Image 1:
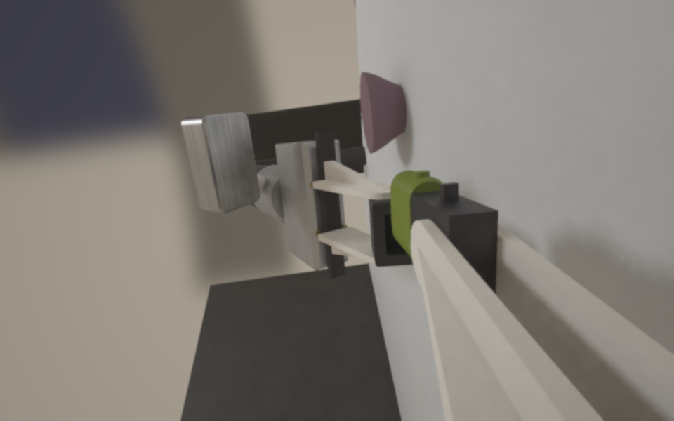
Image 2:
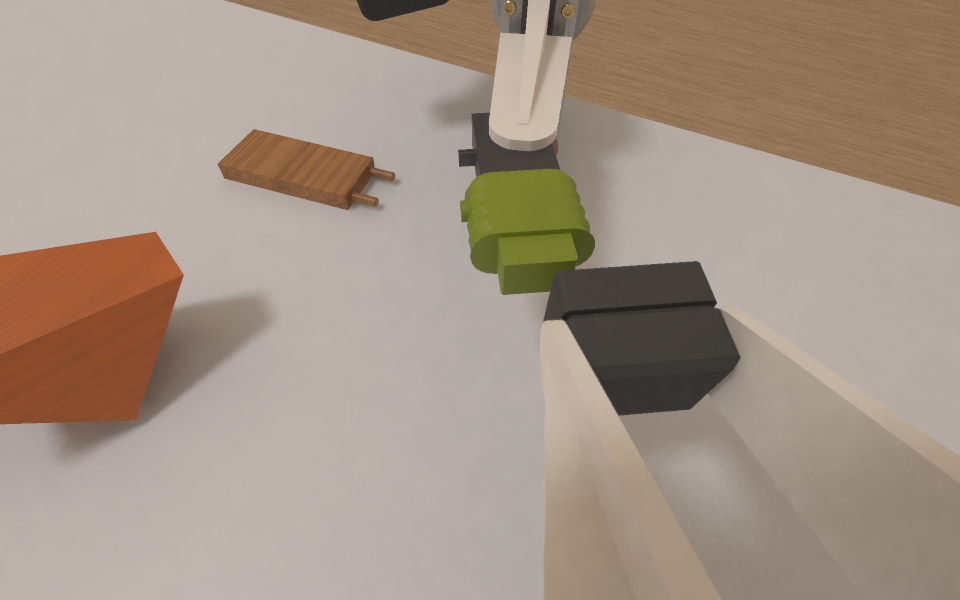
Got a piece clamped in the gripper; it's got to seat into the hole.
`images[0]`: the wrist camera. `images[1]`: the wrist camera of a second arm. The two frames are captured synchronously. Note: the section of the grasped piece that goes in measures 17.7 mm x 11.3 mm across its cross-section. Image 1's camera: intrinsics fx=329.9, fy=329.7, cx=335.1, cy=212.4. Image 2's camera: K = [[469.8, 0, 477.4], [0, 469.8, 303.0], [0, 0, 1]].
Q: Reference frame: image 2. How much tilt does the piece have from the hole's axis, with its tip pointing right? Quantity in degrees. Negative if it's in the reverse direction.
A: 2
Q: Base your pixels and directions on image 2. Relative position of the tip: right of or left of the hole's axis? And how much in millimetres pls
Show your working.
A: Tip at (538, 278), hole at (614, 298)
Gap along the axis ≈ 7.8 mm
Pushed straight in, it lands at (543, 305)
Its miss has a component of 70.7 px left
Scale that way ≈ 4.42 px/mm
Offset = 70.7 / 4.42 = 16.0 mm
So: left, 16.0 mm
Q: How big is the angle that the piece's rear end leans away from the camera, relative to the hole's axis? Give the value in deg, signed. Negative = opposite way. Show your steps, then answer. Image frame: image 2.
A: Tip at (538, 278)
50 mm back along its center line: (511, 156)
If it were straight, that would be at (512, 142)
The difference has a component of 12.9 px farther from the camera
At about 2.65 px/mm, that's 12.9 / 2.65 = 4.9 mm
Its rear end leans asin(4.9 / 50) = 6° that way, so its tip points closer to the camera
So: 6
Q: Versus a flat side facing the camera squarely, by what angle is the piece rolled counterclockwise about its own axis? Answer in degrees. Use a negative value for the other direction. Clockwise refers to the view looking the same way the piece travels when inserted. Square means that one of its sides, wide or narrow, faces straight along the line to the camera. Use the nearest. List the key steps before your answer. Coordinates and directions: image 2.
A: Across its tip, its midline runs from (503, 280) to (573, 275)
Square to the camera, that would run from (504, 286) to (573, 270)
So it's rolled about 13° counterclockwise
So: 13
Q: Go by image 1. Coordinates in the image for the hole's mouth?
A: (399, 234)
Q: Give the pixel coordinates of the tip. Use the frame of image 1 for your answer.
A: (403, 203)
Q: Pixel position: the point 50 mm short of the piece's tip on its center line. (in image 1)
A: (448, 238)
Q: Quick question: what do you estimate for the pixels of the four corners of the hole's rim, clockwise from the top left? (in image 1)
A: (384, 215), (413, 212), (415, 253), (386, 255)
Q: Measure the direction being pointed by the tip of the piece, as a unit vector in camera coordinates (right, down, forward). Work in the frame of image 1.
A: [-0.07, -0.23, 0.97]
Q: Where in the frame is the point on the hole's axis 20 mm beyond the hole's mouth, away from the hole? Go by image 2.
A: (595, 233)
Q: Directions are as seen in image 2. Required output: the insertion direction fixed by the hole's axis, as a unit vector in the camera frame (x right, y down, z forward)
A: [0.09, 0.84, -0.54]
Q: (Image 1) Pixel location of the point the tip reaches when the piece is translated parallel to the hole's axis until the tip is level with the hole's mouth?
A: (400, 200)
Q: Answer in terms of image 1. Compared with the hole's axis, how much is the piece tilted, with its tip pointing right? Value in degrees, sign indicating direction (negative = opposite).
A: -6
